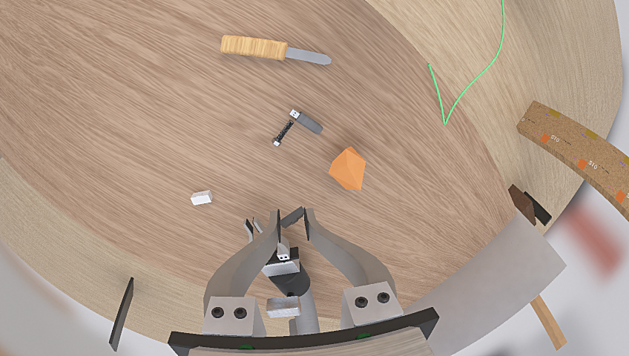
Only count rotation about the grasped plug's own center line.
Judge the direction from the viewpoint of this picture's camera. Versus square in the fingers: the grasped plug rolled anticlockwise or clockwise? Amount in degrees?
anticlockwise, 30°
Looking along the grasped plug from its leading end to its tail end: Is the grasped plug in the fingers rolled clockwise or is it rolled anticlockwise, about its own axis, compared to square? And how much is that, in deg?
clockwise, 30°
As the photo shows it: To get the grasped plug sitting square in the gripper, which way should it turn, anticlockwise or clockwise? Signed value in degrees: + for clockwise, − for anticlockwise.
+30
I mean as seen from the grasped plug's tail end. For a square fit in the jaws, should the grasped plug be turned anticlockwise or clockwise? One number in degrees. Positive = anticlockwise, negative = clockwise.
-30
